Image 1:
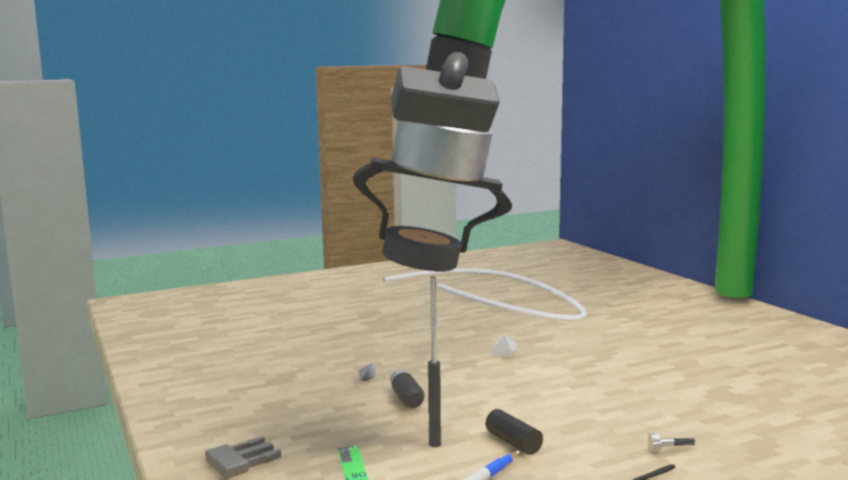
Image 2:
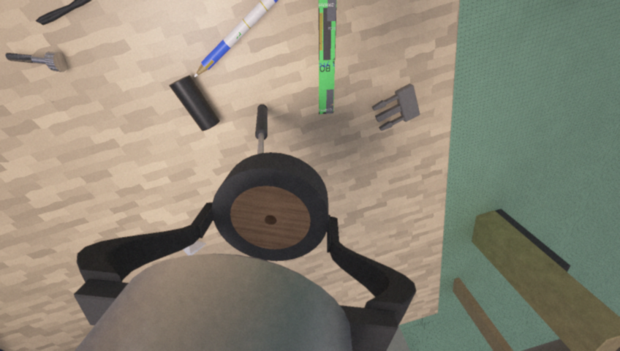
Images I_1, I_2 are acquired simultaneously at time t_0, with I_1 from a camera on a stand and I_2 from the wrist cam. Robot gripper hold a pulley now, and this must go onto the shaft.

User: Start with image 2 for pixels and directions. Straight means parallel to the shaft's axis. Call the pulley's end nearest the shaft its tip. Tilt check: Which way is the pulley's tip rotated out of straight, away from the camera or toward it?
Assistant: The tip is rotated 3° away from the camera.
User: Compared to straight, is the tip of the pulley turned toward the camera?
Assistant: No
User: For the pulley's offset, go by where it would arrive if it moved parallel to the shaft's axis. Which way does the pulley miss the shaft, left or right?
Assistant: right
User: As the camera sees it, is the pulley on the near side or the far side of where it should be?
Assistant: the far side
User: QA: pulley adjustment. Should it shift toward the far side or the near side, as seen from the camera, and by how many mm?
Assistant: Near side, 3 mm
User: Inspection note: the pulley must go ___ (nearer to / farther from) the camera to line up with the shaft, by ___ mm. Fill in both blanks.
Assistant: Nearer to, 3 mm
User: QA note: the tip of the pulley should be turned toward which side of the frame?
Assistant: Left
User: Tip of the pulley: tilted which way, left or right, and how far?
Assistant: 11° to the right
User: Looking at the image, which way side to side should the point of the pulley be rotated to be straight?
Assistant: Left
